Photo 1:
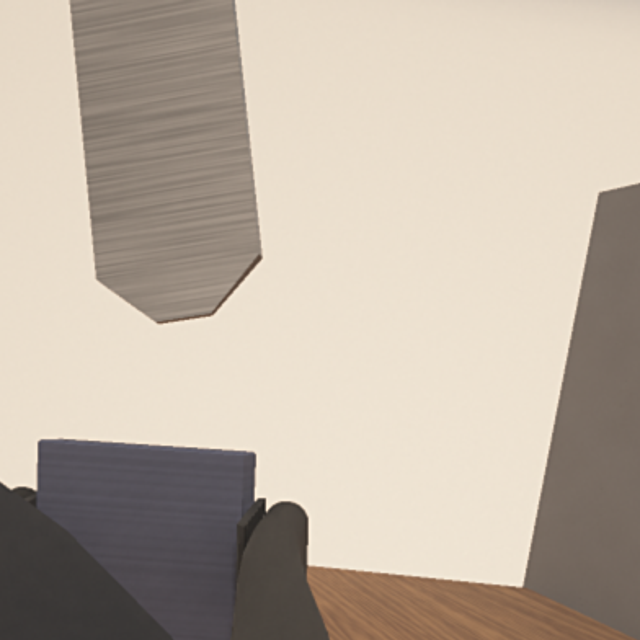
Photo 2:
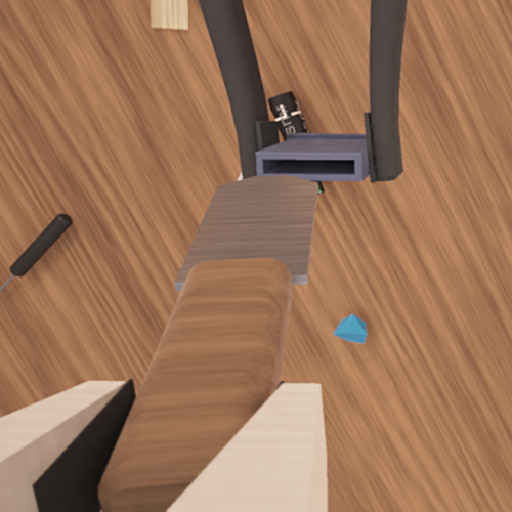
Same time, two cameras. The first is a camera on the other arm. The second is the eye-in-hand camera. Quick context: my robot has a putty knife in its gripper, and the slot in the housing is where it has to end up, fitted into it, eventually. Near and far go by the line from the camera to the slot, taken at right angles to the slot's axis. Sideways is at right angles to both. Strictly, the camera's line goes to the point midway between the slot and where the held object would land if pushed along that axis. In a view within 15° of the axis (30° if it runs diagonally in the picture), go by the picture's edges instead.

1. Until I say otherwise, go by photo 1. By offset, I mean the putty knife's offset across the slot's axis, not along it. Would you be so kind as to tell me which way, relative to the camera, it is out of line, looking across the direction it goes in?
Toward the camera

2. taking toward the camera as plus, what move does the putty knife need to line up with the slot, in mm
-1.6 mm

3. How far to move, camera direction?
1.6 mm away from the camera.

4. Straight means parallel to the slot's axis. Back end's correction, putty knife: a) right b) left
a

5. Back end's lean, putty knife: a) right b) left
b

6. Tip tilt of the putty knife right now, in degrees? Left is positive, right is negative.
-7°

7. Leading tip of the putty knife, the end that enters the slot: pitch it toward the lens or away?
Away

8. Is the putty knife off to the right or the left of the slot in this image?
The right

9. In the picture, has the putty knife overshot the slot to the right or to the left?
It has overshot to the right.
